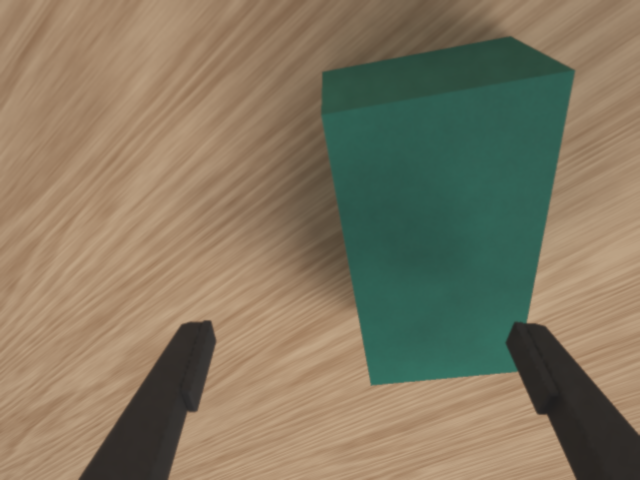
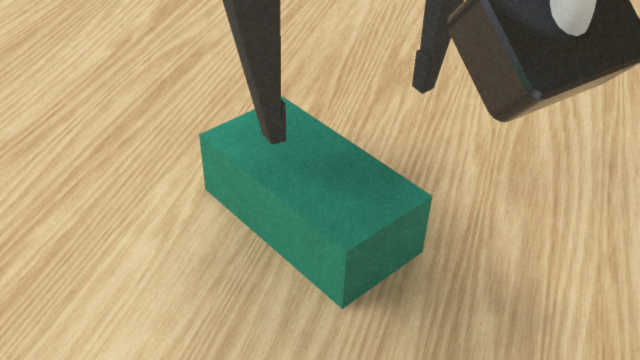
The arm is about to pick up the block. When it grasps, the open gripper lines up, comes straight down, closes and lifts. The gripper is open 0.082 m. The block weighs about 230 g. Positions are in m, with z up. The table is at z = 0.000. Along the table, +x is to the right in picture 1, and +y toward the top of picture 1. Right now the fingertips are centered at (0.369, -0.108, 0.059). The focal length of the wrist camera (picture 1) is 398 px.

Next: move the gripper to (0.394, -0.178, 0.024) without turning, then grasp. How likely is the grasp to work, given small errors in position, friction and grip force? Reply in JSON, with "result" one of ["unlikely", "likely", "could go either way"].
{"result": "unlikely"}
